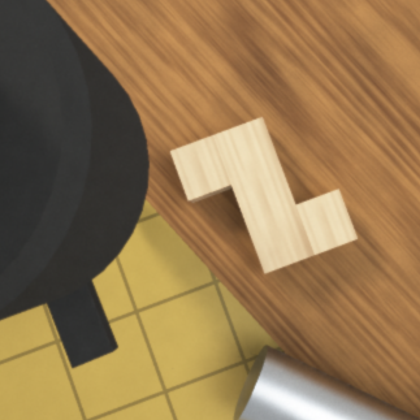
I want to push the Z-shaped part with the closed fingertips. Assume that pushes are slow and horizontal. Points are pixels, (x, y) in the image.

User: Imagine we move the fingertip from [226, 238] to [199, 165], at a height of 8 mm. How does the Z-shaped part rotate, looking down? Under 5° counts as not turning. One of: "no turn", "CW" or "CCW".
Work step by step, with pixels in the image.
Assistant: In the image, it goes mostly up.
The center of mass is at [263, 196].
The push's line passes left of the center of mass.
Pushing up, left of the center of mass, turns it clockwise.
Answer: CW
